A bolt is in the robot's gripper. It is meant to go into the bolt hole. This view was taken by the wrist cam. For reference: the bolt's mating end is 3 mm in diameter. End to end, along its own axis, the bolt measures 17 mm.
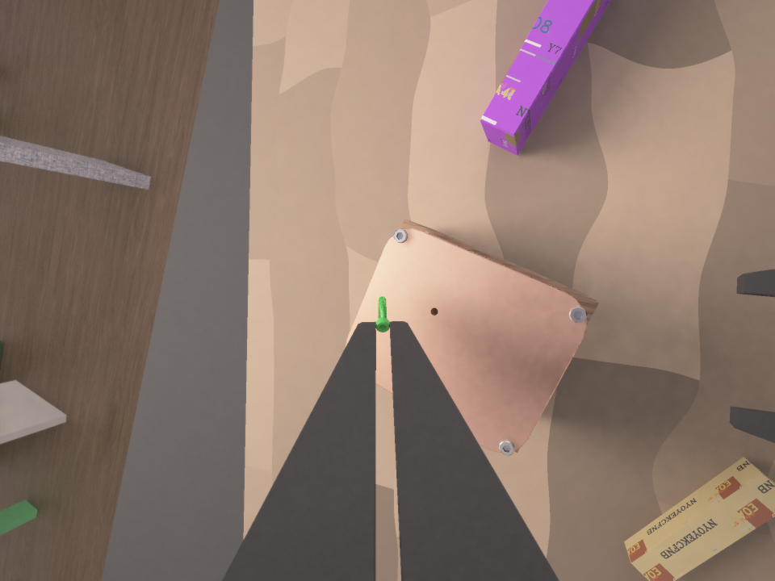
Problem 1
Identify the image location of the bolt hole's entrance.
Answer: (434, 311)

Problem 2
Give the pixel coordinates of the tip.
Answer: (382, 299)

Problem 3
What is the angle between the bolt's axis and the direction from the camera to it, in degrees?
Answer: 32.0°

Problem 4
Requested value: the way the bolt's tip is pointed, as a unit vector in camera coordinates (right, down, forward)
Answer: [-0.02, -0.51, 0.86]

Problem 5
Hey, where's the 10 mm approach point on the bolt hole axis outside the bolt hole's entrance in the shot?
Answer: (428, 314)

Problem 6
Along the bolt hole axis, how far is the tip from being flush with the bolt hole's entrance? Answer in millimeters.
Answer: 26.3 mm

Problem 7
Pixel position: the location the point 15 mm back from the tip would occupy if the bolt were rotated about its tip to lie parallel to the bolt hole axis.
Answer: (365, 303)

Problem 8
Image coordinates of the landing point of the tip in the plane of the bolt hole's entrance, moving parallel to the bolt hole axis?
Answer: (404, 294)

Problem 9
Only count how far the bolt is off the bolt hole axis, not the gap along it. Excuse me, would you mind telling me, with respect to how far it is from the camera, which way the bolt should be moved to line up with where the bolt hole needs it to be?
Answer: Nearer the camera

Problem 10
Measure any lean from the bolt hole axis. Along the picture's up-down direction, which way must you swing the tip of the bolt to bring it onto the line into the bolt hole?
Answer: Downward

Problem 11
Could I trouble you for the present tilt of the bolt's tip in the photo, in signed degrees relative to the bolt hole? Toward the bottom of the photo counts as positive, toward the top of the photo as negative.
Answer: -32.6°

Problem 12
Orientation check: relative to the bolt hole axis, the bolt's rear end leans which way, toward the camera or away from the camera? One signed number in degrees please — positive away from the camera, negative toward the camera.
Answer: -11.4

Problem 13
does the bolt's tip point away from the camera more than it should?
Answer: yes
